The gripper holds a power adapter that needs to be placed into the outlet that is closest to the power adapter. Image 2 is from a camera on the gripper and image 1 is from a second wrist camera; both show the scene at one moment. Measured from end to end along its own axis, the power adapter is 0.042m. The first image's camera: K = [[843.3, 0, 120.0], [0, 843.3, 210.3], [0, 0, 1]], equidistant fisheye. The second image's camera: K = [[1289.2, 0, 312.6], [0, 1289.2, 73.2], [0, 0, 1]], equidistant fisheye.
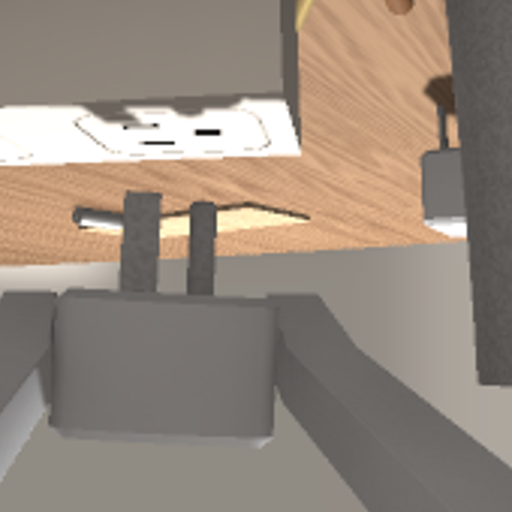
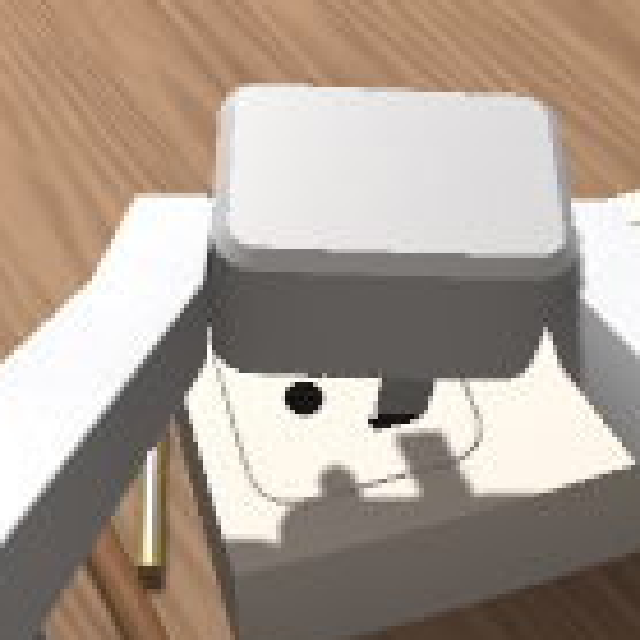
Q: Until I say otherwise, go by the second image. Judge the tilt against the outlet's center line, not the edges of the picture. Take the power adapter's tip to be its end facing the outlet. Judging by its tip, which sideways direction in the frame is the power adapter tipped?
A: Left
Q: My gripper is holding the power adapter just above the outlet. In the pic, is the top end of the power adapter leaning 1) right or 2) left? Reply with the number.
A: 1
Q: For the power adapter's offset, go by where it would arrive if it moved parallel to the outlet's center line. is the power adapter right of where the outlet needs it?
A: yes
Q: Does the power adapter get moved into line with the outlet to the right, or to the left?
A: left
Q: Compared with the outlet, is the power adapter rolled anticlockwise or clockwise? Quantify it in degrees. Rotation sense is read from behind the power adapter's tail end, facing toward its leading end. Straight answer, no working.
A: 16° clockwise
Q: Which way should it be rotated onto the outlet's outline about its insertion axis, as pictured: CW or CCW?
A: CCW
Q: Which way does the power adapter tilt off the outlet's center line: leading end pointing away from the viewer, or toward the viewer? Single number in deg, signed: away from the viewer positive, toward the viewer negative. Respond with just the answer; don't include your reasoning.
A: 1
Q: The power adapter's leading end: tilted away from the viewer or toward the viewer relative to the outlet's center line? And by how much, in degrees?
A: 1° away
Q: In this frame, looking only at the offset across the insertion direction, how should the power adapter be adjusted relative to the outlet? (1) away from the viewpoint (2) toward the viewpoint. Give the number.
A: 1
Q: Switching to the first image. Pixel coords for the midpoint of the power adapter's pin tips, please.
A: (170, 200)
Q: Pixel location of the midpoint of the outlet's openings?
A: (176, 133)
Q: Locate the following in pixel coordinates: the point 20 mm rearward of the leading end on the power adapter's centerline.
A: (165, 314)
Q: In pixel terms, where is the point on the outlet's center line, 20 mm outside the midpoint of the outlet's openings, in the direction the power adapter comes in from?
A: (174, 241)
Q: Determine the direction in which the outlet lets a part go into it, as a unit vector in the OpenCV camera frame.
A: [0.02, -0.99, 0.16]
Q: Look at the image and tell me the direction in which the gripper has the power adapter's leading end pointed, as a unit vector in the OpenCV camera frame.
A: [0.06, -0.98, 0.18]
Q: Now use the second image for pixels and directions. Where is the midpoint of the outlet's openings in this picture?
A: (345, 388)
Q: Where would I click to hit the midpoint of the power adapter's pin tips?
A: (358, 365)
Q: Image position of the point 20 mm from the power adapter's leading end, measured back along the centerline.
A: (374, 281)
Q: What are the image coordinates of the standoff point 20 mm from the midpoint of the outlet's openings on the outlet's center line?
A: (352, 311)
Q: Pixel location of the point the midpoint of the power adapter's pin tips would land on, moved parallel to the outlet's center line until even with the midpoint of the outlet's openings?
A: (353, 413)
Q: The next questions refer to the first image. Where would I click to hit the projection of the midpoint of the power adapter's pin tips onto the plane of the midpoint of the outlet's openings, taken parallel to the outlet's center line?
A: (171, 128)
